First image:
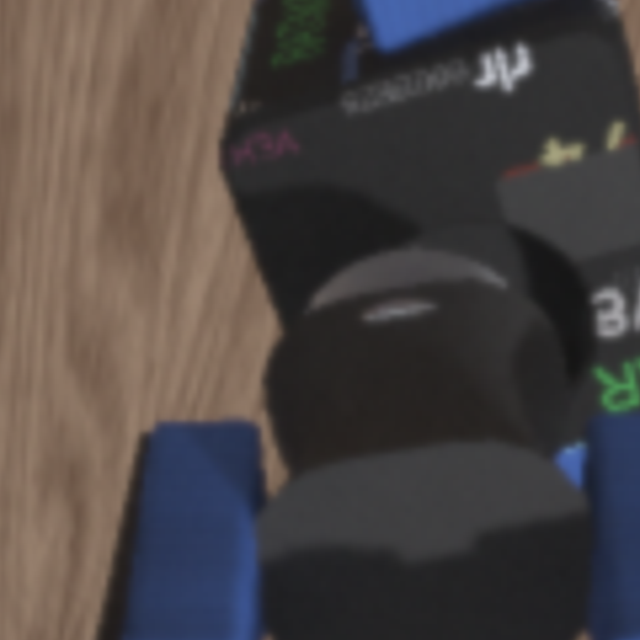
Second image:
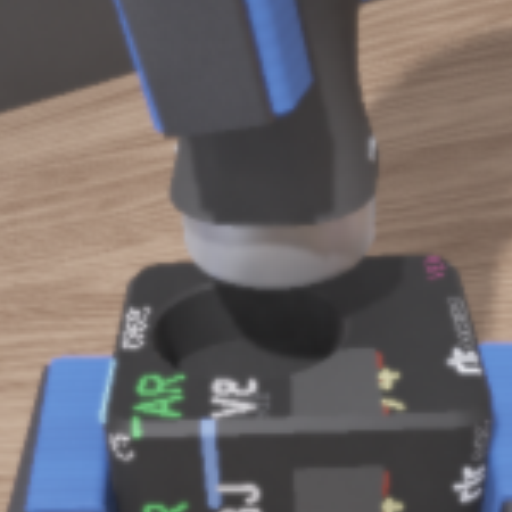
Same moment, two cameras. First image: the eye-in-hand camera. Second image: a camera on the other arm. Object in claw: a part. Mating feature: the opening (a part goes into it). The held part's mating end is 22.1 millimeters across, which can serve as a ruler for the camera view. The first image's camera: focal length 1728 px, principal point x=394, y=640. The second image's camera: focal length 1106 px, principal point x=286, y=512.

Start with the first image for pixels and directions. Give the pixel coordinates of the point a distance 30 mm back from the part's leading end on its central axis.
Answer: x=424, y=544
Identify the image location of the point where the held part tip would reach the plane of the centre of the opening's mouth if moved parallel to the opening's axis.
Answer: x=415, y=312
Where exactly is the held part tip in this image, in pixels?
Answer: x=415, y=354
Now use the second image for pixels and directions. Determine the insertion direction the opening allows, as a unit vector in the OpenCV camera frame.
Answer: [0.03, 0.76, 0.64]
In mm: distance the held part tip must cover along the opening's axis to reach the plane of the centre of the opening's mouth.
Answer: 8.2 mm
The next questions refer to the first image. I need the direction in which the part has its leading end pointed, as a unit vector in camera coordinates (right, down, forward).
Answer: [-0.01, -0.62, 0.78]
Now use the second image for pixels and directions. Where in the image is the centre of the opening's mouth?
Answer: x=248, y=325
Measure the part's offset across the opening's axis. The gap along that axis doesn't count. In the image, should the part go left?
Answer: Yes
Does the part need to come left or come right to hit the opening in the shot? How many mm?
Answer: Left, 4.2 mm
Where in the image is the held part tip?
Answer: x=280, y=242
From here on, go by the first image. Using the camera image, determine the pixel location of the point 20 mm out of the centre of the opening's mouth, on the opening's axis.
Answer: x=478, y=447
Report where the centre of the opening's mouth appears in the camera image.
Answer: x=473, y=336
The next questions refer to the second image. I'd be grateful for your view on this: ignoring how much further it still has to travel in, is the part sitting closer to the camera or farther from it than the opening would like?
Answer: farther
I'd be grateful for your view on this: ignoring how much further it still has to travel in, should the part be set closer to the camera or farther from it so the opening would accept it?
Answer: closer
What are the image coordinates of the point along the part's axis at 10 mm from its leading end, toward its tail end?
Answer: x=275, y=160
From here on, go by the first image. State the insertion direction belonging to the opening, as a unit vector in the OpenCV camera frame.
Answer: [0.01, -0.62, 0.78]
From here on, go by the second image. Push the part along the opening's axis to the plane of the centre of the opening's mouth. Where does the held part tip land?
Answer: x=282, y=304
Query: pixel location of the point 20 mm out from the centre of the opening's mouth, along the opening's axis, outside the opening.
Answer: x=238, y=162
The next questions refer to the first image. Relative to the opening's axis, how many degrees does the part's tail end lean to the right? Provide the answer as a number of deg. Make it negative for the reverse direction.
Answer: 2
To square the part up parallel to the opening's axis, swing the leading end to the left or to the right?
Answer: Right
